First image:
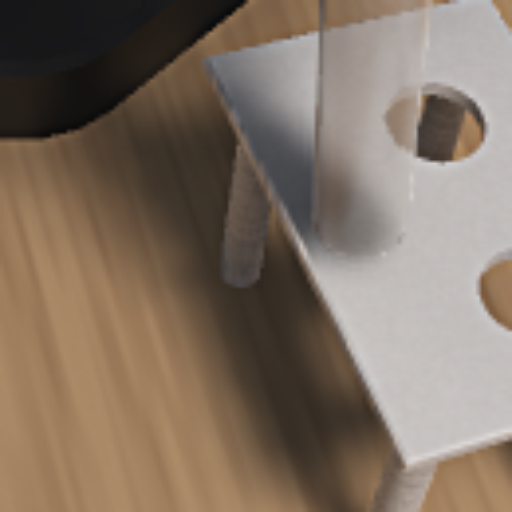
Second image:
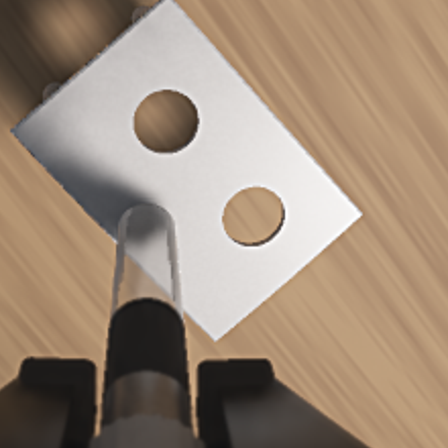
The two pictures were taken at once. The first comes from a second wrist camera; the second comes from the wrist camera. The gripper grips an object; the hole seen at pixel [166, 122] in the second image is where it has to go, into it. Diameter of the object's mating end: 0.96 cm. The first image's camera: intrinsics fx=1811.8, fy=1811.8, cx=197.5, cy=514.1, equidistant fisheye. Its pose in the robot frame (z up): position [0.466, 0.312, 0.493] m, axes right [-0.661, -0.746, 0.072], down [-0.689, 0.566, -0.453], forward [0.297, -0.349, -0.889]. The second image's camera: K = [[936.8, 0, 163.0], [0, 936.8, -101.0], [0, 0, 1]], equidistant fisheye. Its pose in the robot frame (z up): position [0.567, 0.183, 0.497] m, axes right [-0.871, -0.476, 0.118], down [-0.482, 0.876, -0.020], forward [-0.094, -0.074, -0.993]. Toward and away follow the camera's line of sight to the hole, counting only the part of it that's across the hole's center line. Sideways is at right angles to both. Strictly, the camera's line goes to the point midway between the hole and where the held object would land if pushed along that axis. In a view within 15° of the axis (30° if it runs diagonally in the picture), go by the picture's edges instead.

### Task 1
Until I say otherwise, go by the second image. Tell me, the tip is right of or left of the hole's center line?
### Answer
left

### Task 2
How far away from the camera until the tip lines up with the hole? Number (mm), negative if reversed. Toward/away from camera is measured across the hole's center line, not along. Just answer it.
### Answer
-15

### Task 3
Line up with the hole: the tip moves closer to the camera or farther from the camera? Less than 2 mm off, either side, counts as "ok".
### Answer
closer

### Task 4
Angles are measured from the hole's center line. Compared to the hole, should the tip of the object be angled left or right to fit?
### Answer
Left.

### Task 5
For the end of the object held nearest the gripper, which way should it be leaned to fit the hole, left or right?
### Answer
right
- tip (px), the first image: (359, 225)
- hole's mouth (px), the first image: (435, 121)
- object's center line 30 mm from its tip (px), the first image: (374, 17)
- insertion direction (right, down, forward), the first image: [-0.07, 0.45, 0.89]
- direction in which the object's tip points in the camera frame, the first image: [0.03, 0.48, 0.88]
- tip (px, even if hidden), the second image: (147, 228)
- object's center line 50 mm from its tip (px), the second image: (146, 368)
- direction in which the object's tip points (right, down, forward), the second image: [-0.02, 0.01, 1.00]
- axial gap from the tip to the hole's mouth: 2 mm
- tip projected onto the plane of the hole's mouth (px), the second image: (145, 224)
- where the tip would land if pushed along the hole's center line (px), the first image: (356, 236)
